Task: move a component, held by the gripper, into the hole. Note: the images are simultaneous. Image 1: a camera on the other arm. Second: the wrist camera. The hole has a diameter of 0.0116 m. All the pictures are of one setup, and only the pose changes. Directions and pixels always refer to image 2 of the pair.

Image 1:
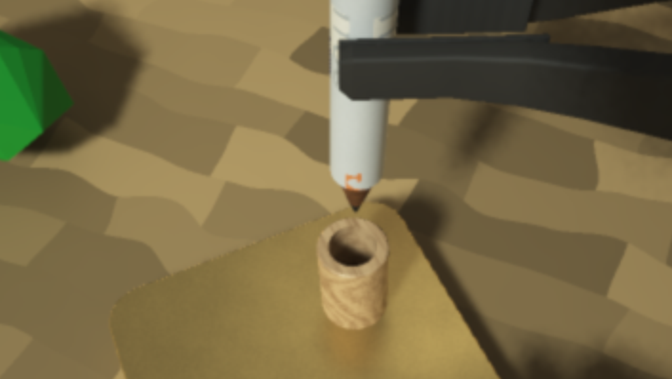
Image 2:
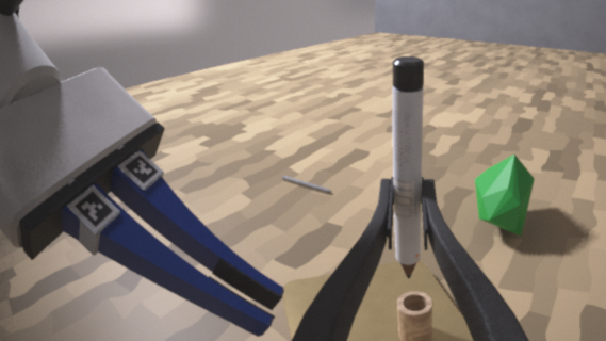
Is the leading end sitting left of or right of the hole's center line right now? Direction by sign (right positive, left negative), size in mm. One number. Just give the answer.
-3
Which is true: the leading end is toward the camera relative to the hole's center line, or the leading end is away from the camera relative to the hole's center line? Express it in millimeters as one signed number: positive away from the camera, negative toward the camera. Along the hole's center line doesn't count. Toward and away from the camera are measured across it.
-1
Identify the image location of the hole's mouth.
[415, 302]
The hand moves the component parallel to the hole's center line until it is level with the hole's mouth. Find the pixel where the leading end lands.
[409, 303]
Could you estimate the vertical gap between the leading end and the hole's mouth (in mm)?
18 mm

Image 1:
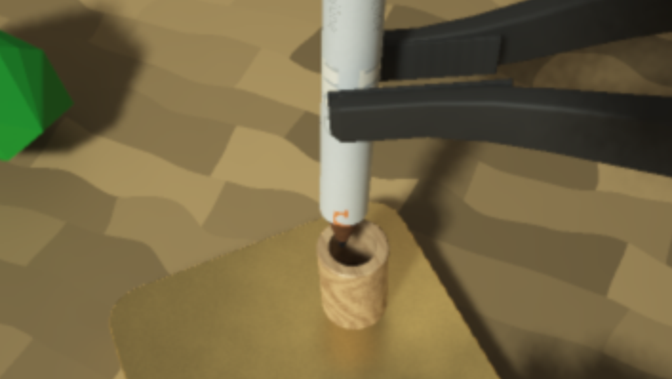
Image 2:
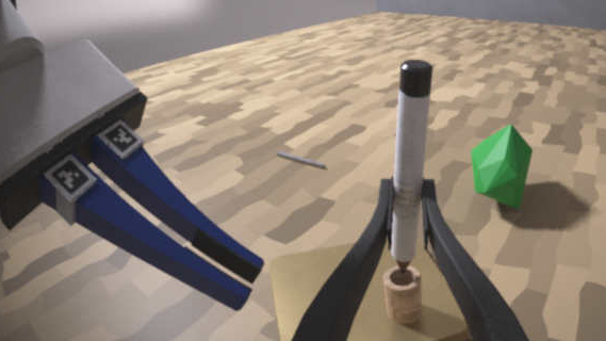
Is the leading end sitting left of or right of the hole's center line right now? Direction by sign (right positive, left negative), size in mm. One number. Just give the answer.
0
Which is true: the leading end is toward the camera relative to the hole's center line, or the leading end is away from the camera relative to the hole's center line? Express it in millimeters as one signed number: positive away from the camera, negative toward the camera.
2
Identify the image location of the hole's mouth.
[402, 277]
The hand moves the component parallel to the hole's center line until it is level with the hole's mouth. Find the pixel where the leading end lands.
[402, 273]
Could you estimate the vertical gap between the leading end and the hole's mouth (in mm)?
0 mm

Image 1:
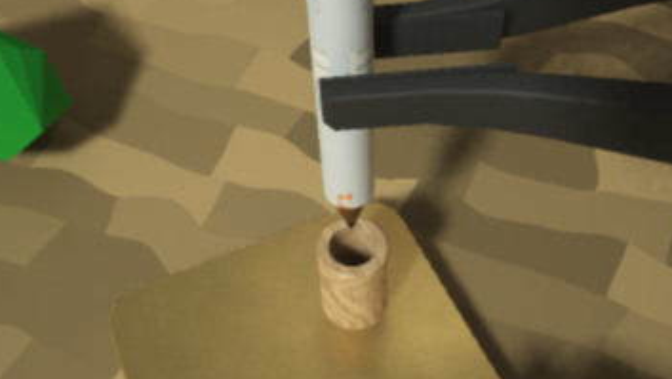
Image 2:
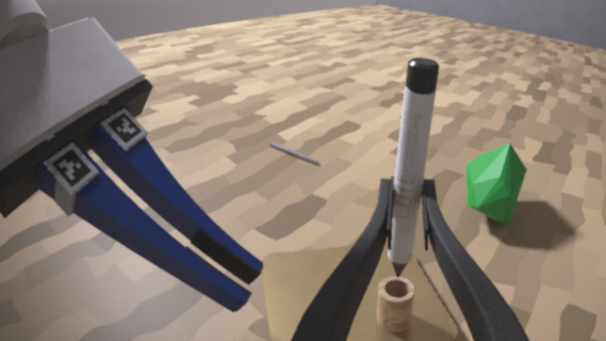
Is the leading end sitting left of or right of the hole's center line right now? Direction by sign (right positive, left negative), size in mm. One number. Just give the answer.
0
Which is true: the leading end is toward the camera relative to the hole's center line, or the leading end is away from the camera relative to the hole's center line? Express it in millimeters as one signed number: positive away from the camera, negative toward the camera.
0
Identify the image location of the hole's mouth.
[397, 288]
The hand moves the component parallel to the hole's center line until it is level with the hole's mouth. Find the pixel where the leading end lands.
[396, 288]
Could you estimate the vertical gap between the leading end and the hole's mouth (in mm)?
8 mm
